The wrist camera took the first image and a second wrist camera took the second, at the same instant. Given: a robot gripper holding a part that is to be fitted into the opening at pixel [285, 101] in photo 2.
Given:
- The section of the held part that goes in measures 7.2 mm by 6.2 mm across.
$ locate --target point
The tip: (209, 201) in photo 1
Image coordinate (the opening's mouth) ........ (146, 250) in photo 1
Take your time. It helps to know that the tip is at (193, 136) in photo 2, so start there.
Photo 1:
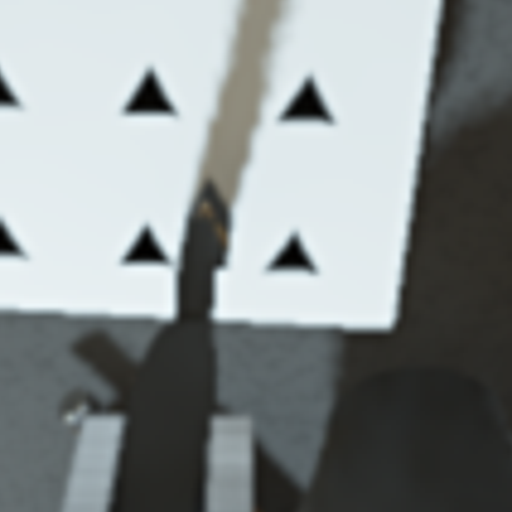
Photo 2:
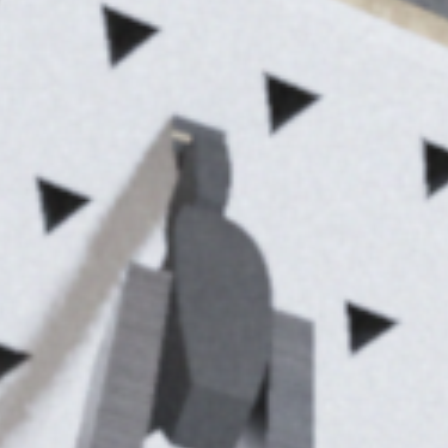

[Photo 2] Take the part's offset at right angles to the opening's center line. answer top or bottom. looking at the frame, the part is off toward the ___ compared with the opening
bottom
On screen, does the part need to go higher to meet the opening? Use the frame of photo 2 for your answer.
Yes
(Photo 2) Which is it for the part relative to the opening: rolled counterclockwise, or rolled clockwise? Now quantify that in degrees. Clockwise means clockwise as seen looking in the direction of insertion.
4° counterclockwise
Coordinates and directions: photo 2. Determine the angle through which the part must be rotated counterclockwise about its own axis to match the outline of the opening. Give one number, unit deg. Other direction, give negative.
-4
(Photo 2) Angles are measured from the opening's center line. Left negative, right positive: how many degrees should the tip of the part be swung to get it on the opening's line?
2°
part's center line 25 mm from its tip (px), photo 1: (196, 289)
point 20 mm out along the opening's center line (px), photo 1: (136, 321)
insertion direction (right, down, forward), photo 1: [0.06, -0.63, 0.78]
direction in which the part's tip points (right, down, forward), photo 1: [0.10, -0.62, 0.78]
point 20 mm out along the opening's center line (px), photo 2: (291, 145)
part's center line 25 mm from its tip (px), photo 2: (197, 198)
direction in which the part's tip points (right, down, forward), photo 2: [-0.01, -0.42, 0.91]
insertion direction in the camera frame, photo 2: [0.02, -0.41, 0.91]
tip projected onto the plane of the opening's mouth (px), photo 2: (193, 135)
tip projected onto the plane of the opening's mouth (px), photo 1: (209, 201)
